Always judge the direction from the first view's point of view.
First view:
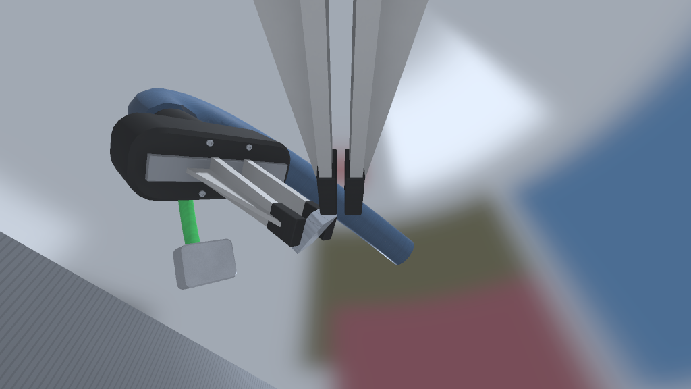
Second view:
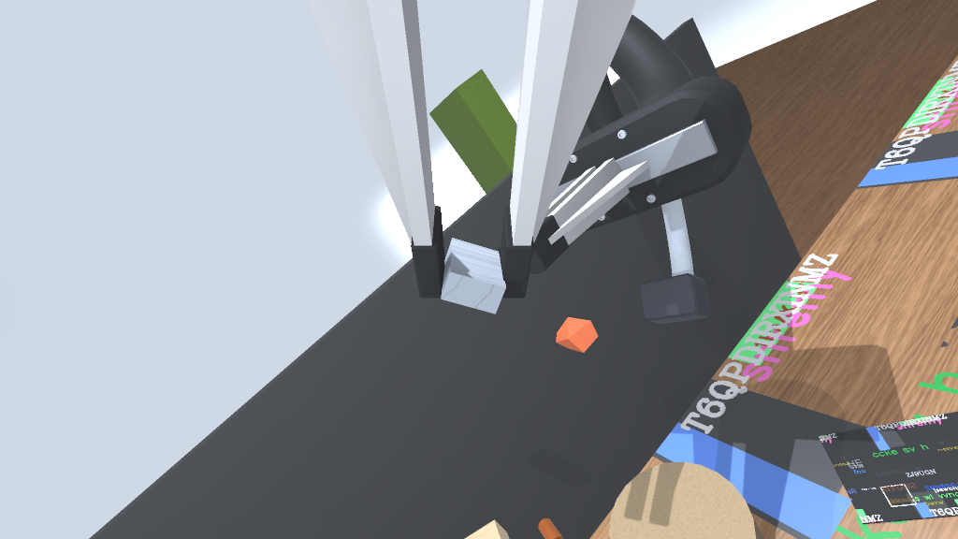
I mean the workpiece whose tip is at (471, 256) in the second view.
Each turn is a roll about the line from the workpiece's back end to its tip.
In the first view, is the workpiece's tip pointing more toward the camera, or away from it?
Toward
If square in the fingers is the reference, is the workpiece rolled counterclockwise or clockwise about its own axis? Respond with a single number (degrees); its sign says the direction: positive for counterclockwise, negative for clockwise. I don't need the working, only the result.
+18
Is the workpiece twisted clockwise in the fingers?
No
